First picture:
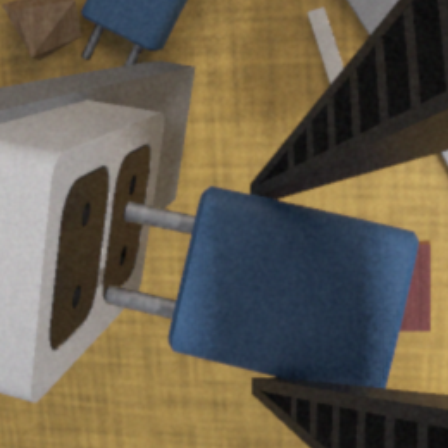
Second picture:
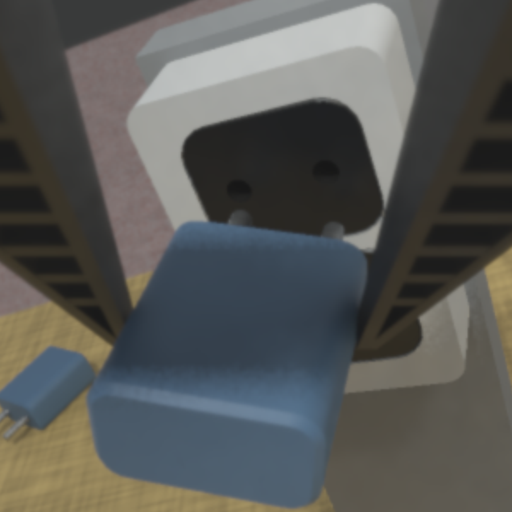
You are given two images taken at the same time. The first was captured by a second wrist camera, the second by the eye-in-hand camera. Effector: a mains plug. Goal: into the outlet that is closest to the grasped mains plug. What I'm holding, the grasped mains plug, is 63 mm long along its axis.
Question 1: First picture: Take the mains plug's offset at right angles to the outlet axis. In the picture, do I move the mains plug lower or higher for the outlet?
Move it lower in the picture.

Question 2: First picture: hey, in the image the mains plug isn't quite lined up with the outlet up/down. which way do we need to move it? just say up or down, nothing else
down

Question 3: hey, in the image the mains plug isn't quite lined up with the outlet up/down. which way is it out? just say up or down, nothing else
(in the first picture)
up

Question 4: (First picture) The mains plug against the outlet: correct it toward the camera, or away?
toward the camera

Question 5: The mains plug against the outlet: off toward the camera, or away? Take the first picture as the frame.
away
